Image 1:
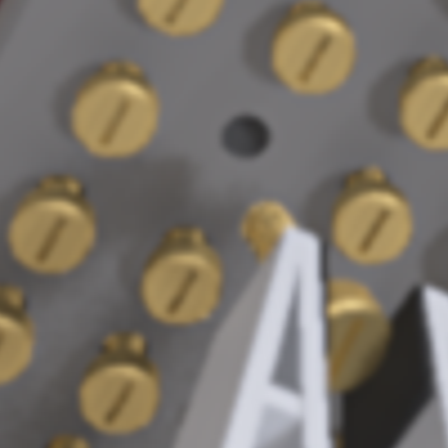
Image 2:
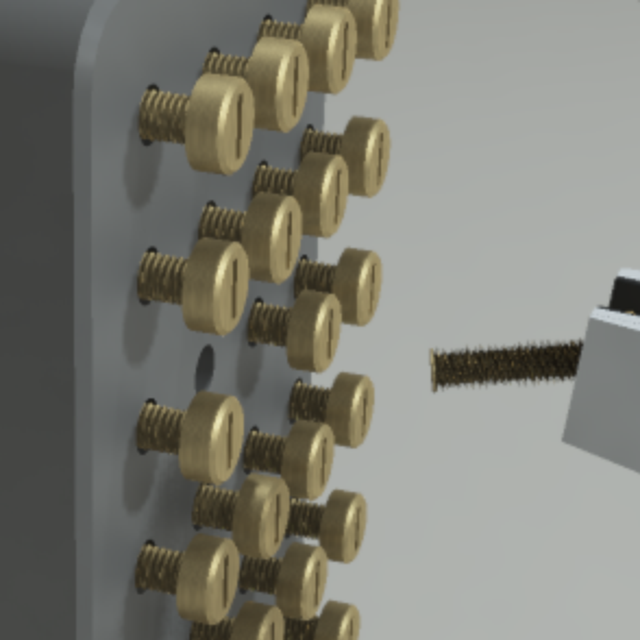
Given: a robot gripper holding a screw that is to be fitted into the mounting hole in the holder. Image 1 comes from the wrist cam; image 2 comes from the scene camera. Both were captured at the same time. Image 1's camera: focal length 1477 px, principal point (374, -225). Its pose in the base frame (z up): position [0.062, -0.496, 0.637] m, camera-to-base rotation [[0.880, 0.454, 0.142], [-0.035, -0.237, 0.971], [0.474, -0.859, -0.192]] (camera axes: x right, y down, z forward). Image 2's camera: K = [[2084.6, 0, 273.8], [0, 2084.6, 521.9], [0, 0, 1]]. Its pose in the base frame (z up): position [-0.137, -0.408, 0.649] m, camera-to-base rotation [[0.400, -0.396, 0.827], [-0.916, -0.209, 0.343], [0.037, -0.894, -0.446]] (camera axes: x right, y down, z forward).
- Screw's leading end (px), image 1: (263, 222)
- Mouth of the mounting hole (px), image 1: (245, 137)
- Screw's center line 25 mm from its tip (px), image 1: (338, 341)
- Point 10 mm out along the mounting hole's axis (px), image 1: (246, 173)
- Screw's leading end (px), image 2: (431, 370)
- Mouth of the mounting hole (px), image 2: (204, 371)
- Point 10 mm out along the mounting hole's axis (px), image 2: (274, 383)
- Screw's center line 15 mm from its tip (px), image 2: (548, 362)
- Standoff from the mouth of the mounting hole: 31.6 mm
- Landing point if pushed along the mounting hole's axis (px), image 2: (203, 332)
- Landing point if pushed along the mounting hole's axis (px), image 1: (258, 101)
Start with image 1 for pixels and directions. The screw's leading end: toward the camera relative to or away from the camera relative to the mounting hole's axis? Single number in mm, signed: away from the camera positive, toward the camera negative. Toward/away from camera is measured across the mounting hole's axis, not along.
-5.7
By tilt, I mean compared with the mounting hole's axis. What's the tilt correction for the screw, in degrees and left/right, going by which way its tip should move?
17.9° right
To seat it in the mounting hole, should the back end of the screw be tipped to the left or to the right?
left
